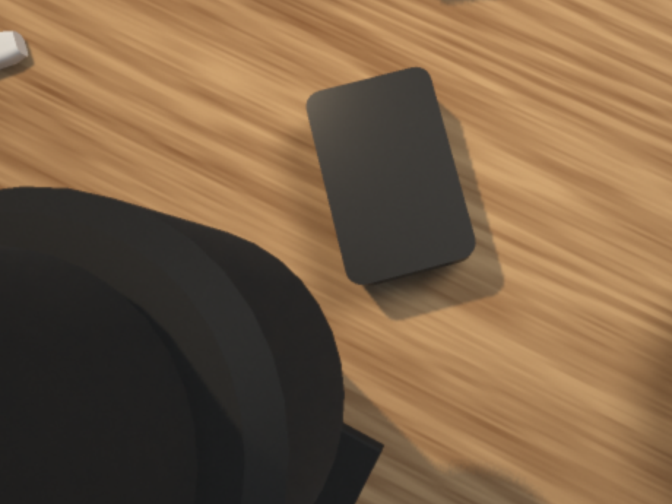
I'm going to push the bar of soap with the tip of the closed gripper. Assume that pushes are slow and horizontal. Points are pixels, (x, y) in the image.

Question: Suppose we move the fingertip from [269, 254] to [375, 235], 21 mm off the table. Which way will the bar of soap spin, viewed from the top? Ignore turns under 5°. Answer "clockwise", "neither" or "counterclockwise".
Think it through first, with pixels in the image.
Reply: In the image, it goes mostly right.
The center of mass is at [392, 179]. Projected to the push's height, it's at [390, 175].
The push's line passes below the center of mass.
Pushing right, below the center of mass, turns it counterclockwise.
Answer: counterclockwise
